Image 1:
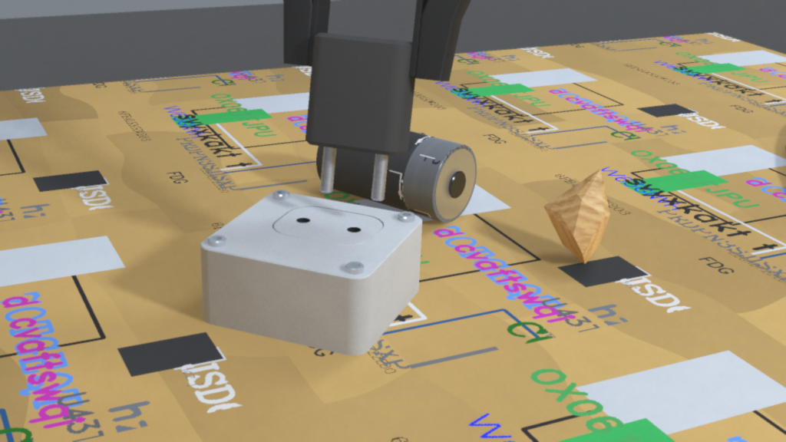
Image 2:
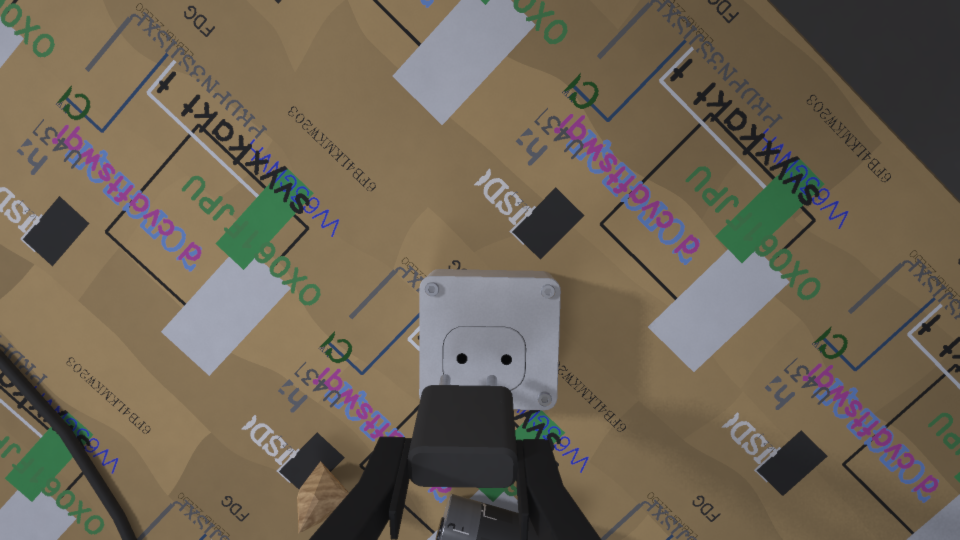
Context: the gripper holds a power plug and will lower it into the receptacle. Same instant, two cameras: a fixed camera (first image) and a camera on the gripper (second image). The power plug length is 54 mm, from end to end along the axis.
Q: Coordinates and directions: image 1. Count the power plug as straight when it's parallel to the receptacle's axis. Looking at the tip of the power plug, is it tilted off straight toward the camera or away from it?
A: Toward

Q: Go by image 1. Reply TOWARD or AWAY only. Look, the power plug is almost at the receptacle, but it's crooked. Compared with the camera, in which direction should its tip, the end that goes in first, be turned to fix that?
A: AWAY

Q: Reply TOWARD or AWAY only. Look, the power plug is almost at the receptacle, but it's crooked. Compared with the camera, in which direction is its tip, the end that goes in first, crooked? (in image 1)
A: TOWARD

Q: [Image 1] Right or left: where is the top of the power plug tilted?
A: right

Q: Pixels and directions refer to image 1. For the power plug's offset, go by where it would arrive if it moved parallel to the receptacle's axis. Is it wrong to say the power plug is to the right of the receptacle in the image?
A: No

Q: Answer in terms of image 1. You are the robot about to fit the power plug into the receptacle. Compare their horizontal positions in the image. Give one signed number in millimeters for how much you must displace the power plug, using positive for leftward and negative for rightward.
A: +8 mm

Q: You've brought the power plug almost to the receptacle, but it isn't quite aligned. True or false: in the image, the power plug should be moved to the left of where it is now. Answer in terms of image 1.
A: True

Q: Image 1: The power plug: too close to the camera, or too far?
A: Too far

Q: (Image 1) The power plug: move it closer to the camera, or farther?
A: Closer
